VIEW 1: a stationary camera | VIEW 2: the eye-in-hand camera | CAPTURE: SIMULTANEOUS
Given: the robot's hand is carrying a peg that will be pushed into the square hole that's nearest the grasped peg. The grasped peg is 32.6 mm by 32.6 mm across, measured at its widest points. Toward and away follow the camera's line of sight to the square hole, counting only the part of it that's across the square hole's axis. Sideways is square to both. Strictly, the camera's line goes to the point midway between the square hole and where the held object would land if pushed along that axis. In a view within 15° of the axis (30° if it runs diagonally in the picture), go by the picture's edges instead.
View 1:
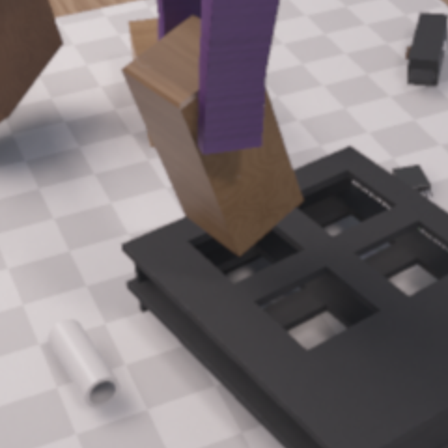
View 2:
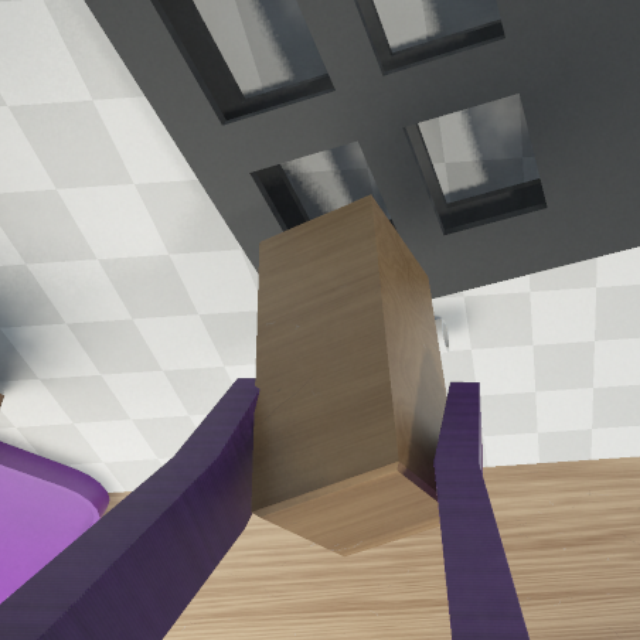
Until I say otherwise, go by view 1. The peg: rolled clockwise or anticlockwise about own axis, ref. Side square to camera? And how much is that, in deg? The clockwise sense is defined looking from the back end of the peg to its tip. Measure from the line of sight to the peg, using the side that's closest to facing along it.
anticlockwise, 25.7°

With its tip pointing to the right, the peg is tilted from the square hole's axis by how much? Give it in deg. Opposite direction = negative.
11.5

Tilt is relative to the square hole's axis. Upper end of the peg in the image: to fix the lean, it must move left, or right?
right
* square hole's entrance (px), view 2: (330, 211)
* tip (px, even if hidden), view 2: (348, 257)
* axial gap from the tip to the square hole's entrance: 24 mm
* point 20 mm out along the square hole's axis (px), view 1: (243, 203)
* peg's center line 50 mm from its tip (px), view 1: (209, 118)

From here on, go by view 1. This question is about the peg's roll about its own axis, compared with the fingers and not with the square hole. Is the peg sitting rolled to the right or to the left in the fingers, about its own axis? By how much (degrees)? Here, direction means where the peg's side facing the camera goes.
right, 18.4°
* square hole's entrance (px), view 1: (245, 245)
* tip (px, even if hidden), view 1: (244, 209)
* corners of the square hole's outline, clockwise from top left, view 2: (249, 172), (357, 141), (403, 246), (306, 272)
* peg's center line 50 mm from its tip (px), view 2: (359, 406)

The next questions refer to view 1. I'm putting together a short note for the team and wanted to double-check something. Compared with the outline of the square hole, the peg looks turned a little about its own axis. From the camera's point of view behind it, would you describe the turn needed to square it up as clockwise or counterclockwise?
Clockwise

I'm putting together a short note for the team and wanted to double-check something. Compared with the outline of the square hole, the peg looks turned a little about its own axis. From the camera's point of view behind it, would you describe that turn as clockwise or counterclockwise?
Counterclockwise
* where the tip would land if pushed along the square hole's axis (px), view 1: (247, 259)

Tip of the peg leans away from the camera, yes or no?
Yes
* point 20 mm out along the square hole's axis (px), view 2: (317, 243)

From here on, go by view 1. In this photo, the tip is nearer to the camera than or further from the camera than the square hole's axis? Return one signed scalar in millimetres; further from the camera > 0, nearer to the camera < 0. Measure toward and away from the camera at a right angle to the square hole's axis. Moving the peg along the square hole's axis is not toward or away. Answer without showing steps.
-9
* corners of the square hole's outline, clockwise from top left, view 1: (186, 241), (257, 209), (305, 249), (233, 283)
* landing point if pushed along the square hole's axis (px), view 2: (361, 218)
